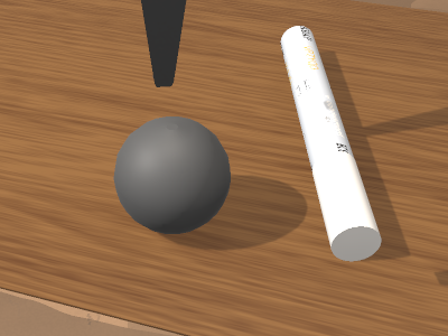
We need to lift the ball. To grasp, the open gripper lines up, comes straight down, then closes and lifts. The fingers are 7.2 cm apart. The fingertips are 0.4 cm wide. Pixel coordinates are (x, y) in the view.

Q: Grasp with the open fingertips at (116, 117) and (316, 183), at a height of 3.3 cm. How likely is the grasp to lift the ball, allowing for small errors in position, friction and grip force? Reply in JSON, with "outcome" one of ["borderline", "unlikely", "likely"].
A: {"outcome": "unlikely"}
